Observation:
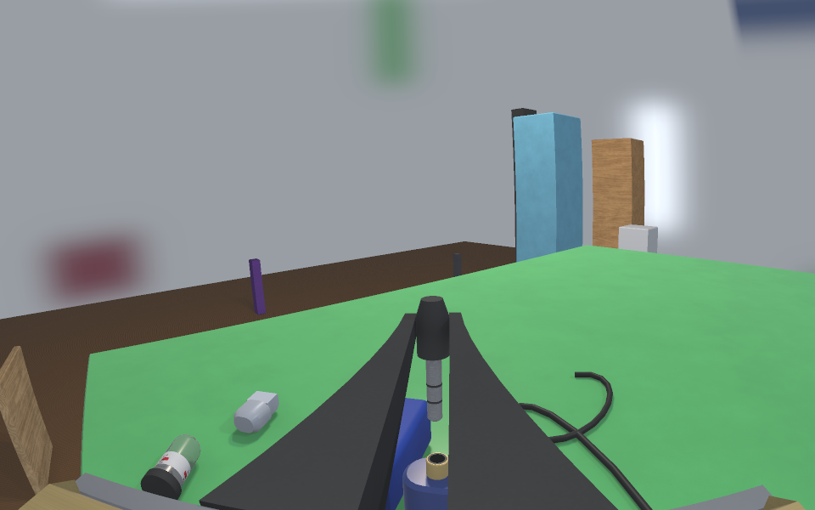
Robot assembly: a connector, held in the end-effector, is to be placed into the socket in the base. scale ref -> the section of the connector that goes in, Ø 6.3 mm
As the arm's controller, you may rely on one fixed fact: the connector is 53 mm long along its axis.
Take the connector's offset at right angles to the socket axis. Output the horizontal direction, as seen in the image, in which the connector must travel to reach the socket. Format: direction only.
right

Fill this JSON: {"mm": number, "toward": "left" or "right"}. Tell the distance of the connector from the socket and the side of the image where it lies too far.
{"mm": 0.7, "toward": "left"}

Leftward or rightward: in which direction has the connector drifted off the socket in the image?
Leftward
